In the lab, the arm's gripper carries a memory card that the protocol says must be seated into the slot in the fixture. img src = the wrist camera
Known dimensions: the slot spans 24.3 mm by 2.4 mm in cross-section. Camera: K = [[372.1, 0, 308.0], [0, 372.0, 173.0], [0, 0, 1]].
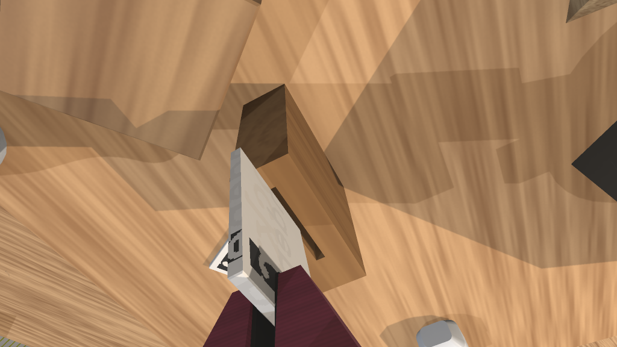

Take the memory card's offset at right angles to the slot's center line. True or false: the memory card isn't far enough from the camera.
True
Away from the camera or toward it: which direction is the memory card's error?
Toward the camera.
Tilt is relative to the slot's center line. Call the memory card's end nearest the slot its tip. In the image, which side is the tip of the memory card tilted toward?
Left
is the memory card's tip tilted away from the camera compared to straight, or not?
yes
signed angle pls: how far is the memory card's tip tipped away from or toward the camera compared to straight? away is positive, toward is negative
+3°
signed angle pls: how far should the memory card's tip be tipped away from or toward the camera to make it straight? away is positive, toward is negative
-3°
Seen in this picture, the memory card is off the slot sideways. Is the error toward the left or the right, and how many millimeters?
Toward the left, 6.2 mm
